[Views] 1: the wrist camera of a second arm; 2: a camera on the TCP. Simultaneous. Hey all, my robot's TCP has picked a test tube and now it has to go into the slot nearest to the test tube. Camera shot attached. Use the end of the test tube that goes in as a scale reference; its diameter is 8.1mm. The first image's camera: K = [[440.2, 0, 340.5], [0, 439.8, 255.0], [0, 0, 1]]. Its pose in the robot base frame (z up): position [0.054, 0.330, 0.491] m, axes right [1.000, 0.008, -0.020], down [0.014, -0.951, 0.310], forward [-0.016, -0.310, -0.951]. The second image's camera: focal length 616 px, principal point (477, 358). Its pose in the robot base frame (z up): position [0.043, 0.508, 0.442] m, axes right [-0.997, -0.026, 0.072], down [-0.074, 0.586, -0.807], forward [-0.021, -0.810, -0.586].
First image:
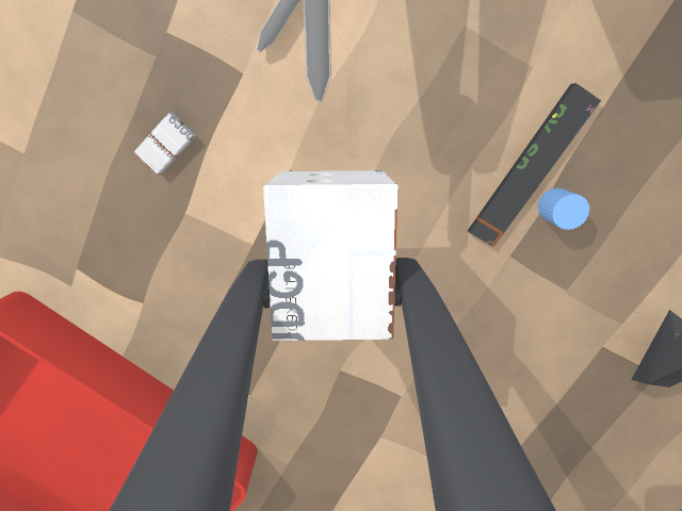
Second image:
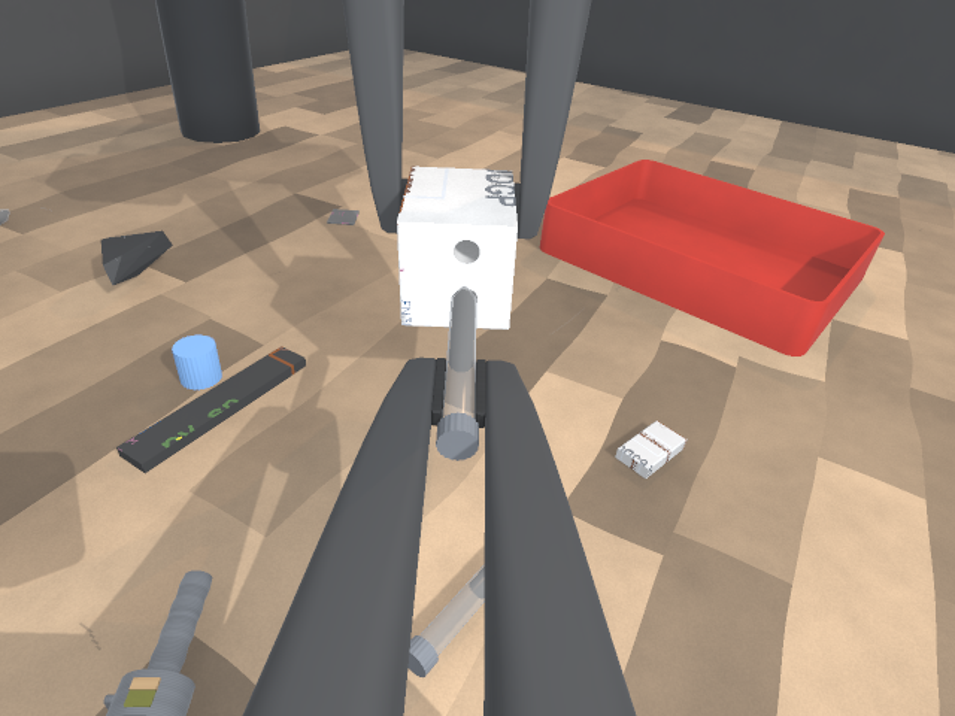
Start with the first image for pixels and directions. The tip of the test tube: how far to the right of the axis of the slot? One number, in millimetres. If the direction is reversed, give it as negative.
+0.1
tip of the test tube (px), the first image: (319, 103)
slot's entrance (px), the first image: (320, 180)
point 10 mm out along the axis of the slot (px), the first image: (319, 150)
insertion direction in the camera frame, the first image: [0.01, 0.96, 0.28]
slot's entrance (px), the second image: (466, 252)
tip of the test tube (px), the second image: (464, 288)
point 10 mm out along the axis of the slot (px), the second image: (466, 265)
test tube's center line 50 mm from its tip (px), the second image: (460, 388)
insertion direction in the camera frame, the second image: [0.01, -0.61, 0.79]
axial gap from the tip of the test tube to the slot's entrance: 24.6 mm
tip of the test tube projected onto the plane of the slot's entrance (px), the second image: (466, 252)
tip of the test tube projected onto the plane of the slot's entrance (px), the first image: (320, 180)
